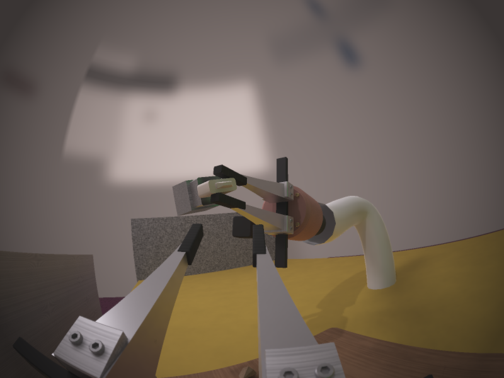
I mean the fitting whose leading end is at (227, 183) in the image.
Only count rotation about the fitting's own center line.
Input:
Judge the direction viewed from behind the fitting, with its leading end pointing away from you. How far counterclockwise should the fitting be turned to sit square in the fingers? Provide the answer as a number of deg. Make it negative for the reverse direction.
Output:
19
